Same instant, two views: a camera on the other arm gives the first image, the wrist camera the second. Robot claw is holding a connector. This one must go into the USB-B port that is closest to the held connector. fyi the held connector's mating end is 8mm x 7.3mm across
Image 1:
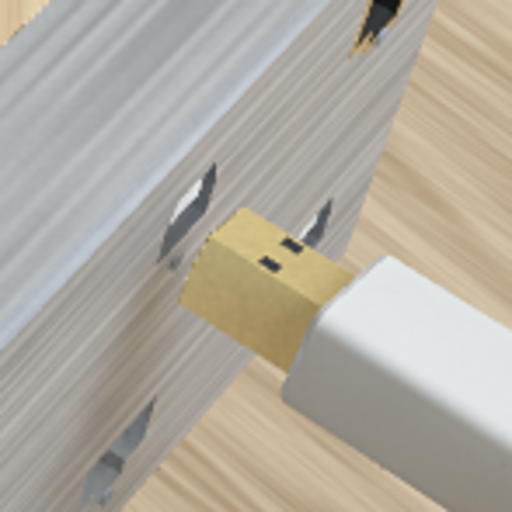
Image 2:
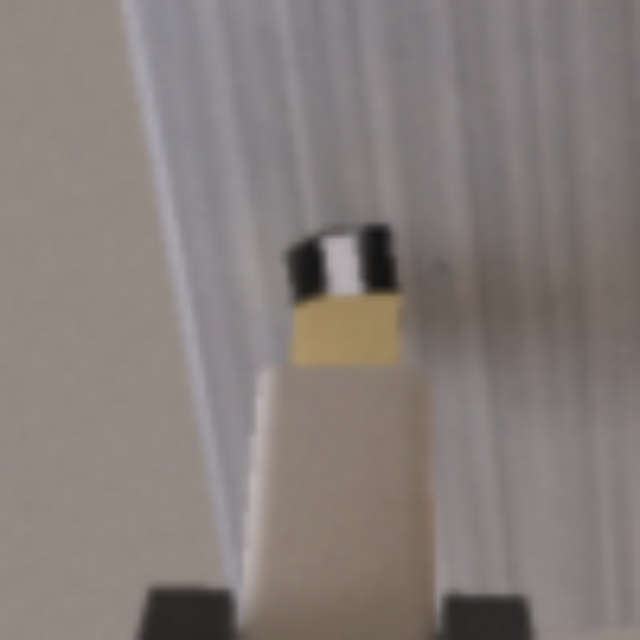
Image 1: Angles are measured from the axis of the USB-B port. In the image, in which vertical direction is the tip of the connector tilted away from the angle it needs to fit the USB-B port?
Up
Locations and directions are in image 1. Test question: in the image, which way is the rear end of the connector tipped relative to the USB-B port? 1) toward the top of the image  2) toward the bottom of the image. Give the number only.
2
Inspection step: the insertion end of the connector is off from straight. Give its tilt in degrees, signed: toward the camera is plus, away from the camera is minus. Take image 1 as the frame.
-2°
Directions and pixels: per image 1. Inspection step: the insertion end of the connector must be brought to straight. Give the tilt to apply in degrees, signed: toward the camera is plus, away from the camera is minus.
2°
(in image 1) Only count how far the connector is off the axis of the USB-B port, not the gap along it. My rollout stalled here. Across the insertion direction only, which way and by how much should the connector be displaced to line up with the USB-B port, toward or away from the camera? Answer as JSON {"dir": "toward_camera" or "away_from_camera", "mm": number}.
{"dir": "away_from_camera", "mm": 1.7}
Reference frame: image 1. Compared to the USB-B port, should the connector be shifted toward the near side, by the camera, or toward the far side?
Toward the far side, 1.7 mm.
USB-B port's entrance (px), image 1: (189, 210)
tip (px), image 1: (213, 250)
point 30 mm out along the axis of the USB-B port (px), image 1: (498, 385)
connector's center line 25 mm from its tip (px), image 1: (462, 409)
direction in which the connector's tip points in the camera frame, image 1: [-0.73, -0.55, 0.39]
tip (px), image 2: (346, 339)
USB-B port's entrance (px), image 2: (343, 281)
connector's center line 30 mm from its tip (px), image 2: (338, 610)
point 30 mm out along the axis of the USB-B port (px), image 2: (327, 515)
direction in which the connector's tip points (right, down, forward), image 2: [0.00, -0.59, 0.80]
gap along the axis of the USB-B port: 4.0 mm
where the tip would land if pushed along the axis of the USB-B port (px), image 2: (348, 312)
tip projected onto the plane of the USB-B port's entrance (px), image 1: (173, 227)
